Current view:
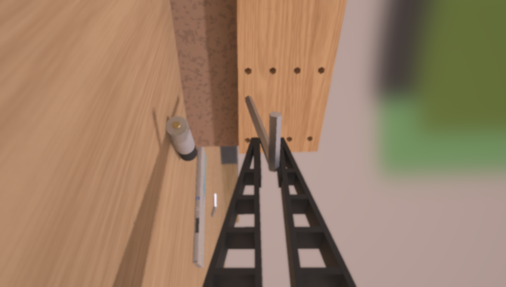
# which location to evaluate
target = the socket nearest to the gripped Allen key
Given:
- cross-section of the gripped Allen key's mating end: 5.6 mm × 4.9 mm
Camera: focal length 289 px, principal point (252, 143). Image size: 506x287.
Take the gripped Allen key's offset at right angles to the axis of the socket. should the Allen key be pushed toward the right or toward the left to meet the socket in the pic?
toward the right
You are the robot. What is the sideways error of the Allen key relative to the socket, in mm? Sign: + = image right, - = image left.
-2.4 mm
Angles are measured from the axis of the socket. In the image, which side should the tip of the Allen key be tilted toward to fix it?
Right
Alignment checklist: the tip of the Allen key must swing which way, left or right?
right
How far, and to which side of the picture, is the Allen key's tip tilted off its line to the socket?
6.3° to the left
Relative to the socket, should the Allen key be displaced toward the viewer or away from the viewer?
Toward the viewer
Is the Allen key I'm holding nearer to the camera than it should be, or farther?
It's farther than it should be.
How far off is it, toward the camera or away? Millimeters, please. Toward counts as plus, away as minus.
-4.5 mm
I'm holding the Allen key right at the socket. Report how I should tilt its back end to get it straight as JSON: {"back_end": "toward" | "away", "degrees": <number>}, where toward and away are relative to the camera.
{"back_end": "away", "degrees": 3.2}
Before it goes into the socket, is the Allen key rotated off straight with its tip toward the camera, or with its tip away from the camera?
It's rotated with its tip away from the camera.
